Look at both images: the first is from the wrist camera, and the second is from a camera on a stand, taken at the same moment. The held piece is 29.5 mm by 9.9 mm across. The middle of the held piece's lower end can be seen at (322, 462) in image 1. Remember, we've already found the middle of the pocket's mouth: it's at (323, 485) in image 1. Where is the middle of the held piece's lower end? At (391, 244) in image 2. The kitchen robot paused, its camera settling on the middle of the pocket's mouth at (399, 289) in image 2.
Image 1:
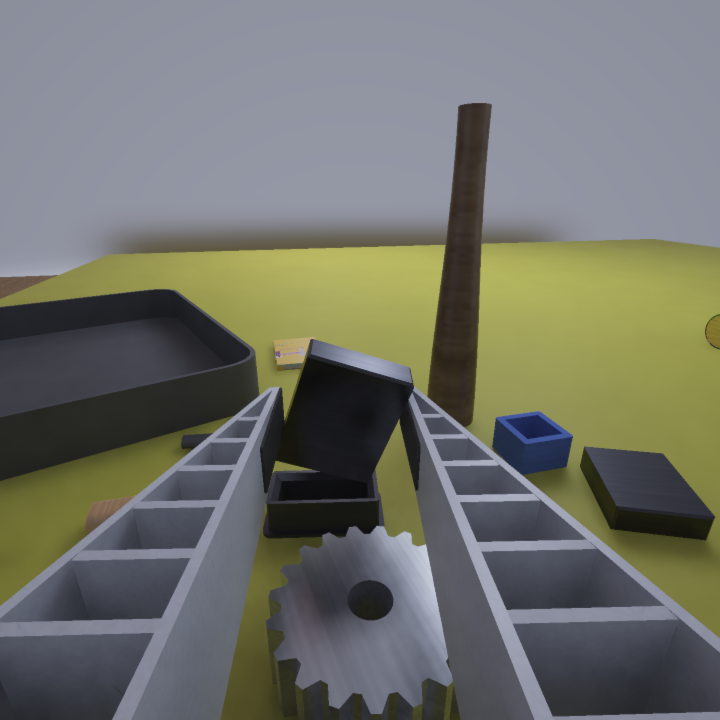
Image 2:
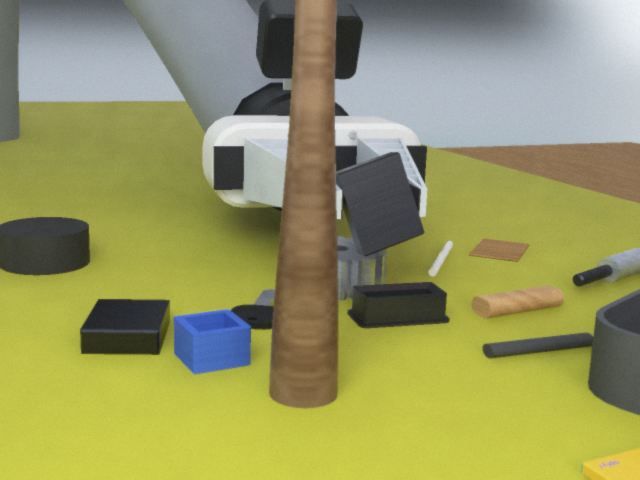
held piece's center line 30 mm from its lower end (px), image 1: (352, 385)
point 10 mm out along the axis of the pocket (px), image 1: (322, 461)
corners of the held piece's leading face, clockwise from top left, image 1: (280, 442), (364, 463), (364, 482), (276, 460)
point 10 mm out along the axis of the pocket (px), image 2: (401, 267)
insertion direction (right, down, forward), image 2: [-0.03, 0.97, 0.24]
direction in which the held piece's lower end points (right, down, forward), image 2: [0.31, 0.93, 0.17]
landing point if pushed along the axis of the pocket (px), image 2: (389, 282)
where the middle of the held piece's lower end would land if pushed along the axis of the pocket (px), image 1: (324, 507)
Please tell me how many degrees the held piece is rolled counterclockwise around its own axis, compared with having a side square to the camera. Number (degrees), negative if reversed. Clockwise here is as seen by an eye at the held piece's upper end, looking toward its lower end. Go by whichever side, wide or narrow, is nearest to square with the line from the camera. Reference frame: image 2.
16
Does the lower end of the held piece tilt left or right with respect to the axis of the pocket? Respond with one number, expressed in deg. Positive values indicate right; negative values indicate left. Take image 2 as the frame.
21
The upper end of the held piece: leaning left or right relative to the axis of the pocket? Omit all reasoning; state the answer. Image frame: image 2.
left
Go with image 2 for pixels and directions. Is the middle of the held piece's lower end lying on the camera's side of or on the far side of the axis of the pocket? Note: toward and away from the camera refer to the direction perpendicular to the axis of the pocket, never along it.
far side
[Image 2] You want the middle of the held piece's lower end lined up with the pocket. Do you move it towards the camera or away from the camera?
towards
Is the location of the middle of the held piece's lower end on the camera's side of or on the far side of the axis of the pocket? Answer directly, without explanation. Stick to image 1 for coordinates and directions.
camera's side
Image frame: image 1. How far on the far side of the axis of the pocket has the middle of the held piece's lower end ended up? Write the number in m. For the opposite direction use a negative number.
-0.0117
